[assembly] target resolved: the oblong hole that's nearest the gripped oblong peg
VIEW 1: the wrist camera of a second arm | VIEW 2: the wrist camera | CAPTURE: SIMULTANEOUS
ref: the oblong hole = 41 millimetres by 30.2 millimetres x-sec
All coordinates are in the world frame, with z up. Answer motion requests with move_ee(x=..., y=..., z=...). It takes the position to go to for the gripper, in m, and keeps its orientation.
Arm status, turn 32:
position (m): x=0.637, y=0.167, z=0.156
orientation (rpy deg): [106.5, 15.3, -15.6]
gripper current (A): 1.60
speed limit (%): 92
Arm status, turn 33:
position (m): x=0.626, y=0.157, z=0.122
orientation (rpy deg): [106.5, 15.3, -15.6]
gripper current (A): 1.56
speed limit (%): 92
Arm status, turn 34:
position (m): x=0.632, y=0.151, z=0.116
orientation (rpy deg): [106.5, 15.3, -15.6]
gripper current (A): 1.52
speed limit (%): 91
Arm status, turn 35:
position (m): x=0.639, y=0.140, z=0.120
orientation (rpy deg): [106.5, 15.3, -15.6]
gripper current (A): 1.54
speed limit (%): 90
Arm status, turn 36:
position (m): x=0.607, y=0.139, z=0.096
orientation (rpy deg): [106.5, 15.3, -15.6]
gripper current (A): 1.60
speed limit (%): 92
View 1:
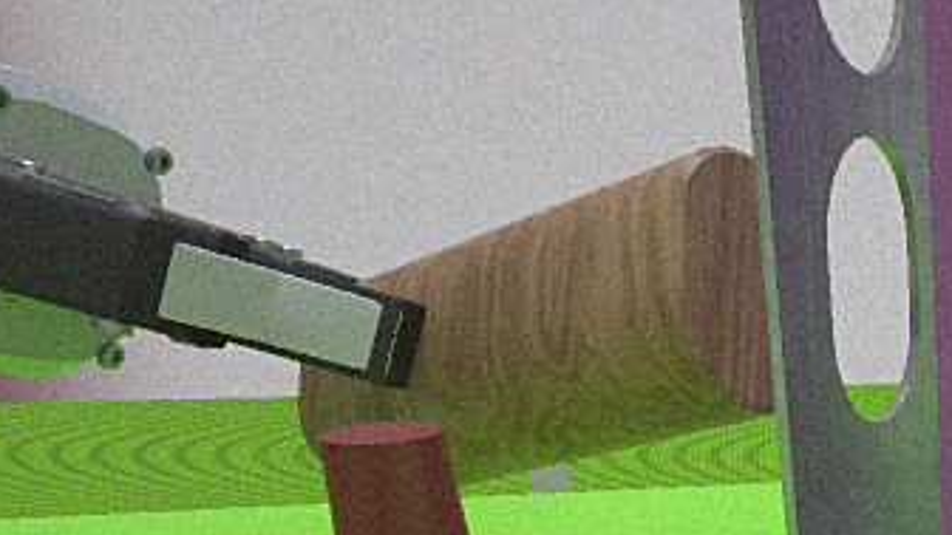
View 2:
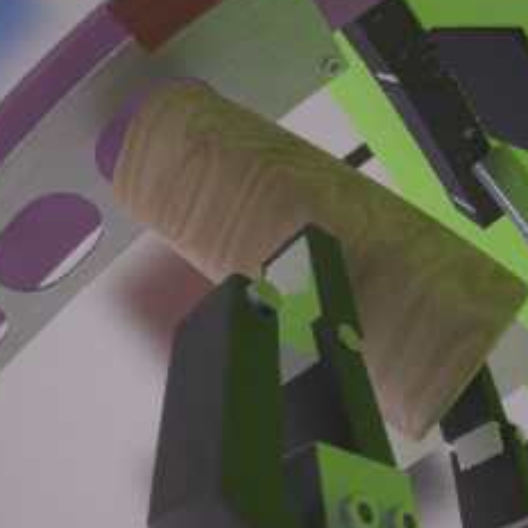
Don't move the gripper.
move_ee(x=0.607, y=0.139, z=0.096)
